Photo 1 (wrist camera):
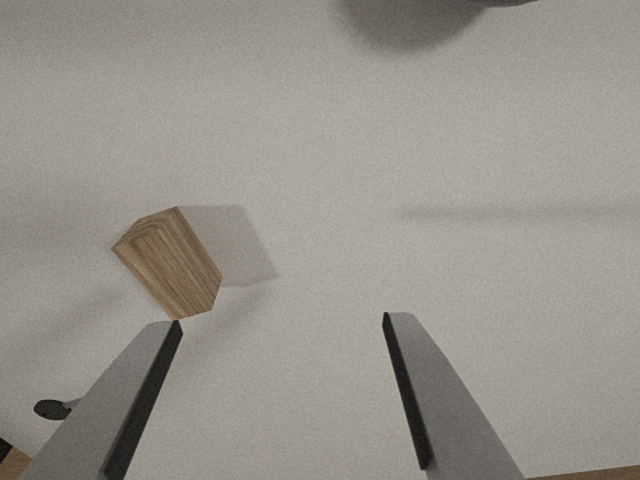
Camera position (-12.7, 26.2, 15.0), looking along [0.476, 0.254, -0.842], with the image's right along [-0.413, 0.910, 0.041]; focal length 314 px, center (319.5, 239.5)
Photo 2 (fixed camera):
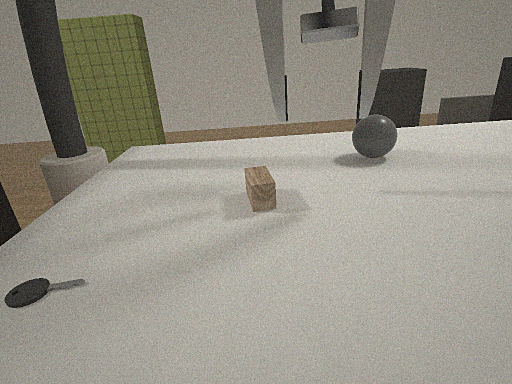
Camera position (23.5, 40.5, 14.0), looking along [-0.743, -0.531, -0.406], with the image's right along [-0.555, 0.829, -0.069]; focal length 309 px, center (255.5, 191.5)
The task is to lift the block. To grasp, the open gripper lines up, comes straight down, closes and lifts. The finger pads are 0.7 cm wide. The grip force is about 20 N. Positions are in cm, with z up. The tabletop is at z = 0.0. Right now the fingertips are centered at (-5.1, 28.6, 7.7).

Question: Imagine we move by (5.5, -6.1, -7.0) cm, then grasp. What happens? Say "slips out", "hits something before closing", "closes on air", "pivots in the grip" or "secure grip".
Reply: secure grip

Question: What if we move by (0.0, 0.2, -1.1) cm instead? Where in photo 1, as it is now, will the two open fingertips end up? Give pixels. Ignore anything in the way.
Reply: (196, 303) and (380, 297)

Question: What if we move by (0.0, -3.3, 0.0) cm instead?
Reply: (70, 298) and (290, 290)
